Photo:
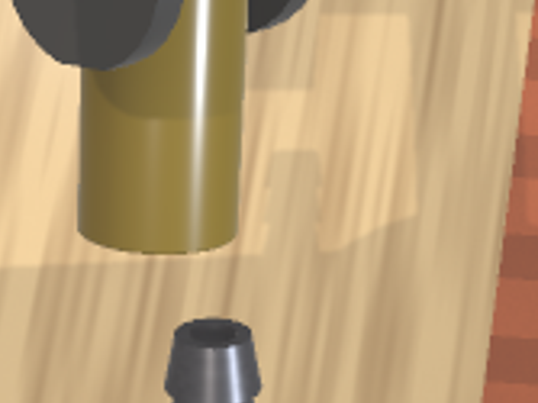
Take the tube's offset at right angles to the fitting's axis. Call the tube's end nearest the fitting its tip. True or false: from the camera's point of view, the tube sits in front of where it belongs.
True
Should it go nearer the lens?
No
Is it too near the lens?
Yes
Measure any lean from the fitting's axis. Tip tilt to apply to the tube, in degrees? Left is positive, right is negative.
-2°
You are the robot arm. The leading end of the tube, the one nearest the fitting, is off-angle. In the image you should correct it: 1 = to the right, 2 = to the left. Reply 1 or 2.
1
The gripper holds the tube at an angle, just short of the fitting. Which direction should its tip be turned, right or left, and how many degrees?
Right, 2 degrees
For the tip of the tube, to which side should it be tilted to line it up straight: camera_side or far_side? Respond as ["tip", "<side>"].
["tip", "far_side"]
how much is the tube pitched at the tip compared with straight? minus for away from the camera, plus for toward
+3°
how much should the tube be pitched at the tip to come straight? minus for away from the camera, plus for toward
-3°
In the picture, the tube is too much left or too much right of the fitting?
Too much left
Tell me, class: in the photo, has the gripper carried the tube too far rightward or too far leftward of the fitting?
It has carried it too far leftward.
